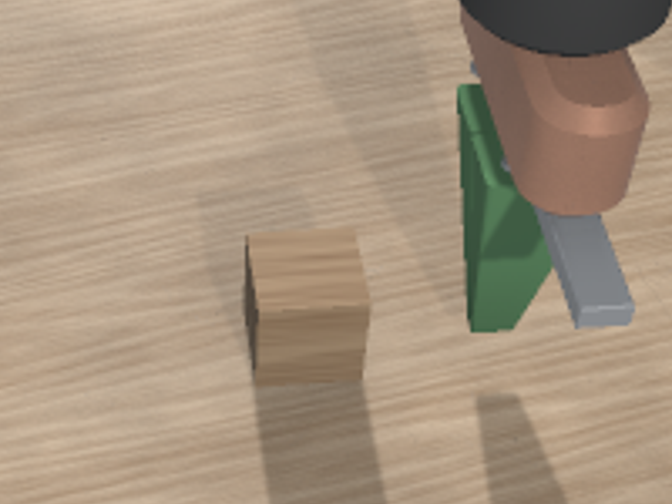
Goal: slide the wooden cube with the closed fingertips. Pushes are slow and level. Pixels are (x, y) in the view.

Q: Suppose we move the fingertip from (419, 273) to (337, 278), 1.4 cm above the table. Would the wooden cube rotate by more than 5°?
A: Yes.
